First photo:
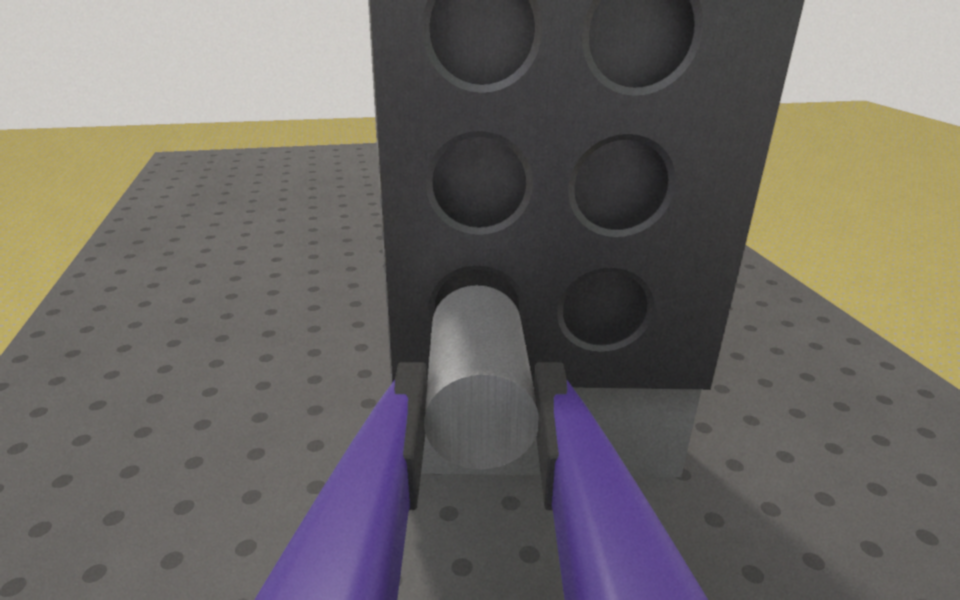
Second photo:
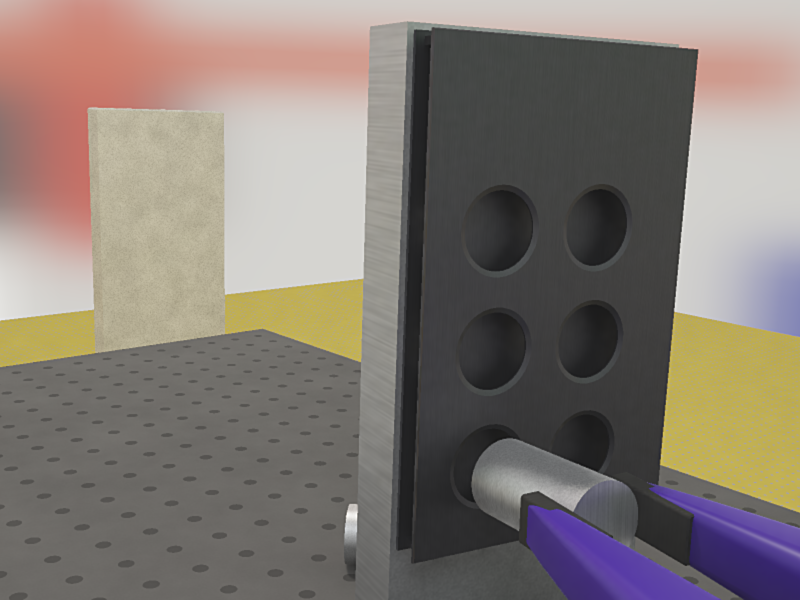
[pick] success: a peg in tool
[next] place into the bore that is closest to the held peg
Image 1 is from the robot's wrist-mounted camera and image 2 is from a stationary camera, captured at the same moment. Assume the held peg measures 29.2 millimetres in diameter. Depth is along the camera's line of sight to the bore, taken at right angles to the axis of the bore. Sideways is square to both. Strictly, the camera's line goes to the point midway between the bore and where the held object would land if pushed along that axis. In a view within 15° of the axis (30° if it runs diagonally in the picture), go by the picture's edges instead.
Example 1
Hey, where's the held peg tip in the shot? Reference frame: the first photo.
(476, 325)
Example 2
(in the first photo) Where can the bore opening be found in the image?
(476, 309)
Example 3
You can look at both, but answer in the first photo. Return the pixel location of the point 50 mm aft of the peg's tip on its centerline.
(481, 414)
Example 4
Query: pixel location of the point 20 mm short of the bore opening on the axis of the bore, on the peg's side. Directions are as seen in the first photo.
(476, 340)
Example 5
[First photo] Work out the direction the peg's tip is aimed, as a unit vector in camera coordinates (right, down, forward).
[-0.03, -0.42, 0.90]
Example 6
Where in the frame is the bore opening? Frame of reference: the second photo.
(488, 466)
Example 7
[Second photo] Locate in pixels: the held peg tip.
(504, 477)
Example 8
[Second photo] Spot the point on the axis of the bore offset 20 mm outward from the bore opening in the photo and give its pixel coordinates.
(518, 485)
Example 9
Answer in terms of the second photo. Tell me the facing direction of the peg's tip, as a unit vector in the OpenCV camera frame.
[-0.50, -0.12, 0.86]
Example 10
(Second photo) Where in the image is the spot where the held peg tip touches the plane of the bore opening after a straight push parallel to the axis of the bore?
(487, 467)
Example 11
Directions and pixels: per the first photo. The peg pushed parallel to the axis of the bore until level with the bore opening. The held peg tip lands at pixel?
(476, 309)
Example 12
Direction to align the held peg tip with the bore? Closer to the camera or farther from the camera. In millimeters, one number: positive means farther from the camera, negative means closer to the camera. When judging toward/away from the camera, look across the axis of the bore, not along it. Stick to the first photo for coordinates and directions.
-0.1
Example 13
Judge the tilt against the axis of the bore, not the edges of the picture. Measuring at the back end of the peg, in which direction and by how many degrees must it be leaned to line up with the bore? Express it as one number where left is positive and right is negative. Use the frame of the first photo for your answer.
+2°
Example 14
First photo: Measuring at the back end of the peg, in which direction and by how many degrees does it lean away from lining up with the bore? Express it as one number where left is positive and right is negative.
-2°
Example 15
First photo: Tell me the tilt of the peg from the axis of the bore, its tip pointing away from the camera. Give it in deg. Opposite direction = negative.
4
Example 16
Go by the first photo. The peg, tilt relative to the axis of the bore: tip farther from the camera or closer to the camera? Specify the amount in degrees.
Farther, 4°
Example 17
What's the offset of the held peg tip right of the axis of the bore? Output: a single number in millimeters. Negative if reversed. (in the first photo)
-0.1
